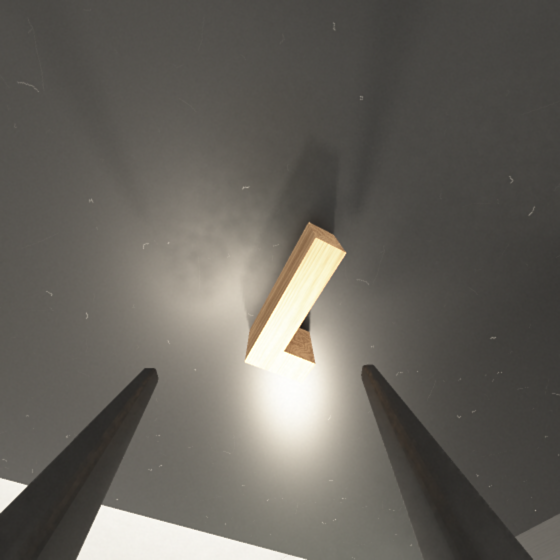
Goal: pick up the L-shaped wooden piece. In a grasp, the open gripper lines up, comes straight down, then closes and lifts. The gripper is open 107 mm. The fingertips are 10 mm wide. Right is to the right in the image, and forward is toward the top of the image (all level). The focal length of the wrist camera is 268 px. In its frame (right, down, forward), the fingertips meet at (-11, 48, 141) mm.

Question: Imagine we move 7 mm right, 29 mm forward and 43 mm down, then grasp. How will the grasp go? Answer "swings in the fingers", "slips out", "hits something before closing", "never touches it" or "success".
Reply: success

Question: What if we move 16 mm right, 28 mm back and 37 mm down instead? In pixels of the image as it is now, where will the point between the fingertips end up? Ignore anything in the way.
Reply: (287, 363)

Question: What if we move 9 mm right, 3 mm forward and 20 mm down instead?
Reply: (276, 342)

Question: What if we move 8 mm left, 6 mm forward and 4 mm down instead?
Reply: (244, 359)

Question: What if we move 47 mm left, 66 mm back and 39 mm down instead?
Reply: (202, 401)
